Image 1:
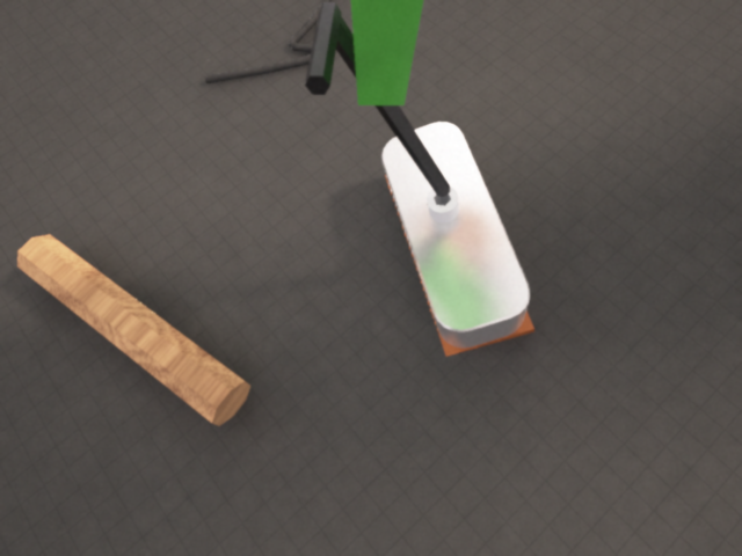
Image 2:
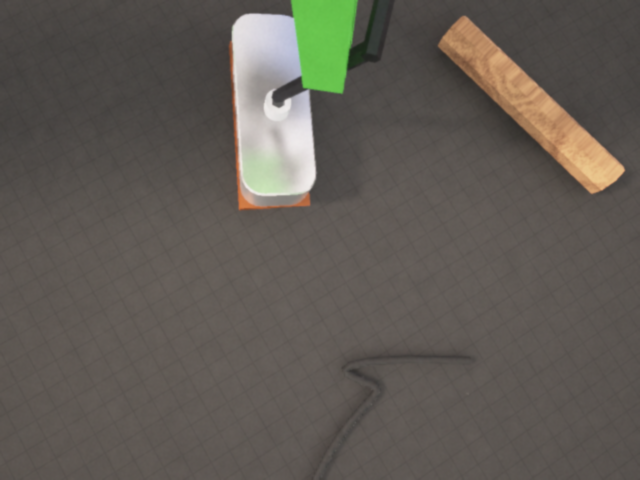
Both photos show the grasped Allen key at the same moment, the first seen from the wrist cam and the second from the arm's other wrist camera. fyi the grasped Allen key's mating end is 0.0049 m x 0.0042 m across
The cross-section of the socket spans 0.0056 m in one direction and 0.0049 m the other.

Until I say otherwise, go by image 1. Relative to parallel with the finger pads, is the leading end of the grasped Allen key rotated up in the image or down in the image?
Down
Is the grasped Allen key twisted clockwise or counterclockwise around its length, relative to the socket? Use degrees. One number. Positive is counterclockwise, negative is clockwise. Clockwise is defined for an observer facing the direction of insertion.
-15.1
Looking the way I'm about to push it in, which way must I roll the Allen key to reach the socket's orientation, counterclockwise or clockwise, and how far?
Counterclockwise, 15.1°.
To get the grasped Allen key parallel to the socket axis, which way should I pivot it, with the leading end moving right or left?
Left
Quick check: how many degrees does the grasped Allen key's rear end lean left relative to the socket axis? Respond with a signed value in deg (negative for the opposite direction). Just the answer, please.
18.2
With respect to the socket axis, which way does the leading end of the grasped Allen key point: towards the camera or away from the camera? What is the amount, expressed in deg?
Towards, 11.2°
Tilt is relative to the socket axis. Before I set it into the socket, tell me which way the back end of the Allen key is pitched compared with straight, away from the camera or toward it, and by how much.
Away from the camera by 11.2°
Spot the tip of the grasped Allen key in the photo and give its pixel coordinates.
(444, 191)
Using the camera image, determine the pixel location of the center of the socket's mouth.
(442, 198)
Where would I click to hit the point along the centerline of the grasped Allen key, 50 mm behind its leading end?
(355, 58)
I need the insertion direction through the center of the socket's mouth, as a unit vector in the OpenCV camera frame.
[0.20, 0.37, 0.91]
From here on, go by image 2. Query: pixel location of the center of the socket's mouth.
(278, 101)
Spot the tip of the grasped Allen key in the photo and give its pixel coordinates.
(276, 96)
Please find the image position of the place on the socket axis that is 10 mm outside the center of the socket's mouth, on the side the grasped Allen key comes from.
(281, 88)
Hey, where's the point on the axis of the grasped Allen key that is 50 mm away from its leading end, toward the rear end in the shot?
(349, 60)
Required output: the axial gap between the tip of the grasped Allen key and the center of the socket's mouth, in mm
3.6 mm
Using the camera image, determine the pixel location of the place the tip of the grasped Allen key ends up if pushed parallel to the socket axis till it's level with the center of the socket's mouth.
(276, 101)
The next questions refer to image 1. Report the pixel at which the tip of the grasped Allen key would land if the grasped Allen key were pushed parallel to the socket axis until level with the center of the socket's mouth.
(445, 197)
